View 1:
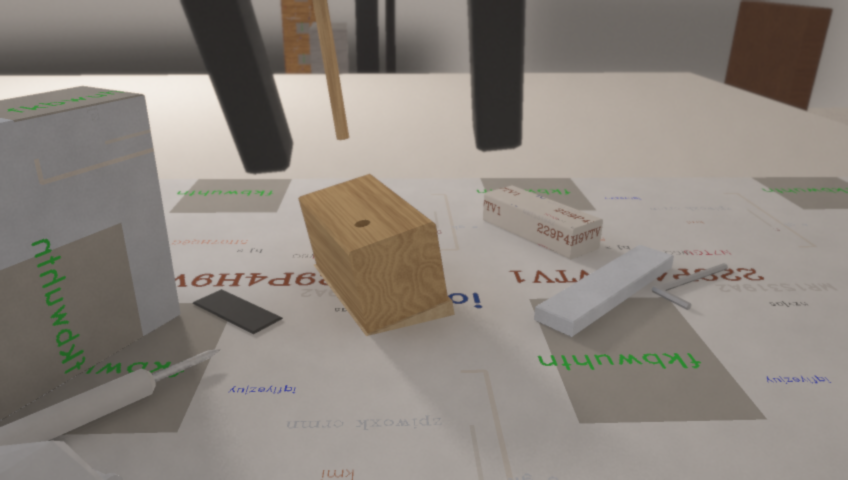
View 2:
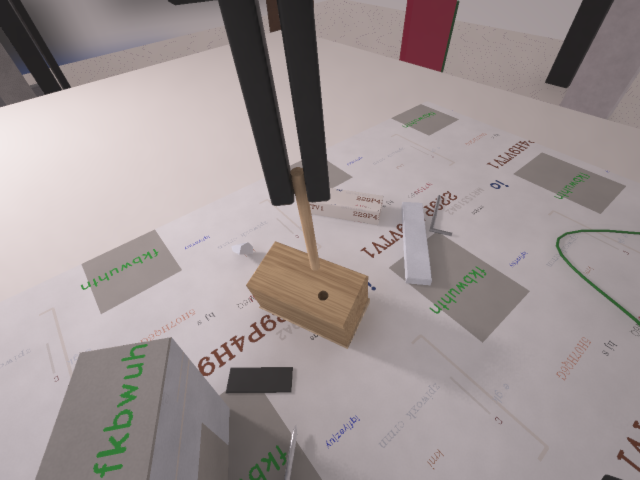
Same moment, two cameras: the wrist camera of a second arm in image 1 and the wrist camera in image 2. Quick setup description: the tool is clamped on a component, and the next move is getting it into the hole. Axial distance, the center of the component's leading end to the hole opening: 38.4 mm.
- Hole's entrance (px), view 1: x=362, y=223
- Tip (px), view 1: x=342, y=138
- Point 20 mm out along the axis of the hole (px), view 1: x=352, y=180
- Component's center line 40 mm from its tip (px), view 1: x=325, y=33
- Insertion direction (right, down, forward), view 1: [0.15, 0.87, 0.47]
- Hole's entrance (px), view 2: x=323, y=295
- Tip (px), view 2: x=315, y=266
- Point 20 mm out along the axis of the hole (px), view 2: x=319, y=281
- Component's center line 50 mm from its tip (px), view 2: x=303, y=202
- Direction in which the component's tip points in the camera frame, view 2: [0.08, 0.59, 0.81]
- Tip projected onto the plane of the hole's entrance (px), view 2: x=323, y=295
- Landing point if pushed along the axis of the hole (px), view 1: x=362, y=223

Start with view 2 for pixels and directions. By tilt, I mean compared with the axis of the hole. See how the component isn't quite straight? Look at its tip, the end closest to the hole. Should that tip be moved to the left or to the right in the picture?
Right

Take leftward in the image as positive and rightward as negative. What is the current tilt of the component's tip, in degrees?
2°

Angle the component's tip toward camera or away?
away

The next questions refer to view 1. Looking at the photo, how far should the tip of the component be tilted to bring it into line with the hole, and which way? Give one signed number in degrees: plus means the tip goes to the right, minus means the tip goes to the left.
3°

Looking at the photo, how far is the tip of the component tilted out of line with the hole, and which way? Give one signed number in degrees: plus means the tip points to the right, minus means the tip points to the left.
-3°
